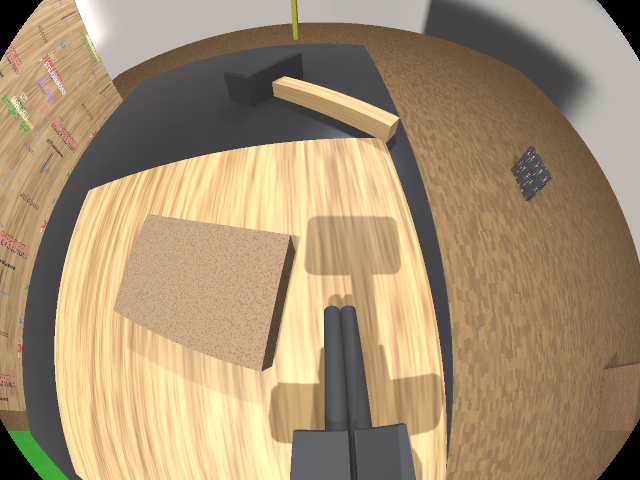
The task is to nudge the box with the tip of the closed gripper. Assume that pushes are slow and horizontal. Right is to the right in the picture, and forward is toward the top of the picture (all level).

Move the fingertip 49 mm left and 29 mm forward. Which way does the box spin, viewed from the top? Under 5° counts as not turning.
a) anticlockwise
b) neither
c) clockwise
a
